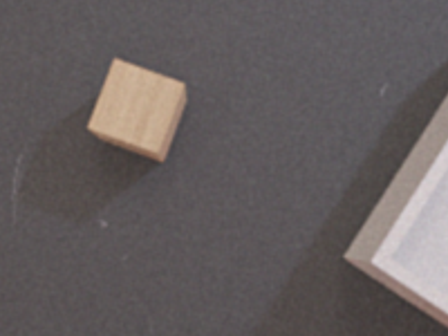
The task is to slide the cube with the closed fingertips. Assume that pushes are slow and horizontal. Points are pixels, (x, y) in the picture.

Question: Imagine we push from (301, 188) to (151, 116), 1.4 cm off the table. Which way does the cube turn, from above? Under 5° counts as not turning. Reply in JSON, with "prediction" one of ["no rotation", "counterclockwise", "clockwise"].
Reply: {"prediction": "no rotation"}

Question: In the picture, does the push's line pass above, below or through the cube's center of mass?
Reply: Through it
